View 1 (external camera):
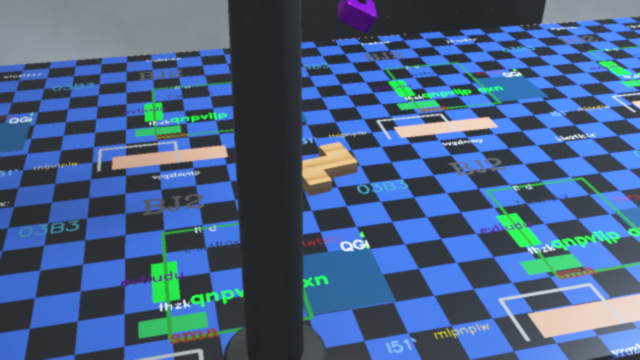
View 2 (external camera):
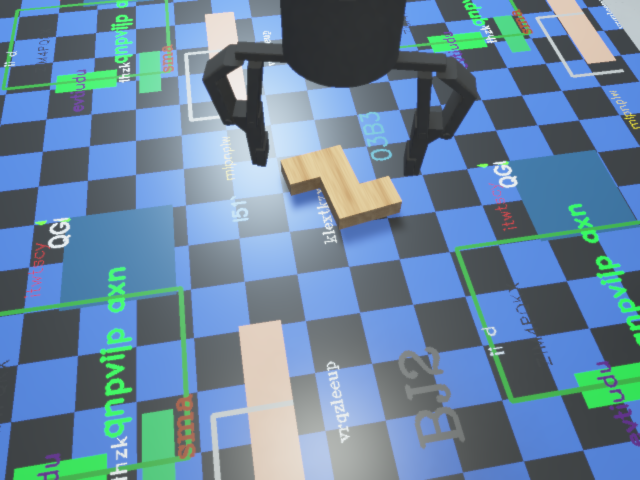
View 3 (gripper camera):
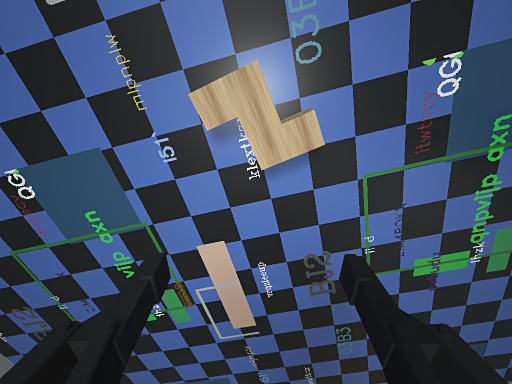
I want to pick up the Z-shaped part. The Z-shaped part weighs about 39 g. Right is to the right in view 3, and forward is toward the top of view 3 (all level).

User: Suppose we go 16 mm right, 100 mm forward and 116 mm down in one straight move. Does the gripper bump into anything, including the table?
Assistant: Yes.
